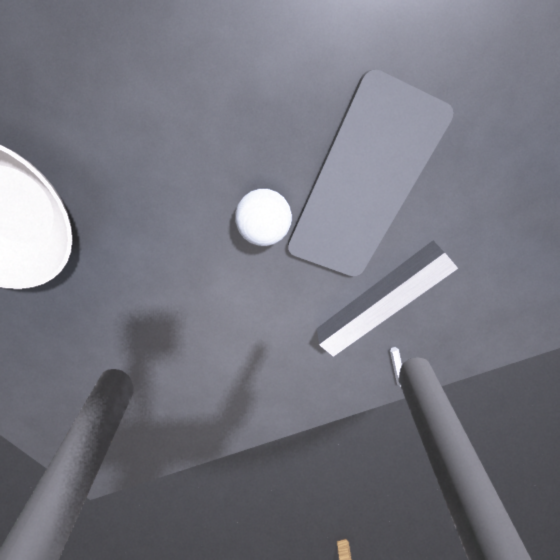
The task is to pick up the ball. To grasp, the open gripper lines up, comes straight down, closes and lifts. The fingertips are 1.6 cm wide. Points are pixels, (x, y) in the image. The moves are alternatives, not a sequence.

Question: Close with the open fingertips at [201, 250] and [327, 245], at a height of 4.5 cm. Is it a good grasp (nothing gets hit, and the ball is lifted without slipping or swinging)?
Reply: No.

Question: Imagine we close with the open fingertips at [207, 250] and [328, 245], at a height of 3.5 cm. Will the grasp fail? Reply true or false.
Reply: true

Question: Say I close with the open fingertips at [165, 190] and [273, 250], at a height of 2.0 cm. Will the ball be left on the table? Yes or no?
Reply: Yes

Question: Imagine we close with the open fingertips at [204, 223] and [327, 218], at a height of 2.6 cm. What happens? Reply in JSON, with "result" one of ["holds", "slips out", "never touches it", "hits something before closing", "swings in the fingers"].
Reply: {"result": "holds"}
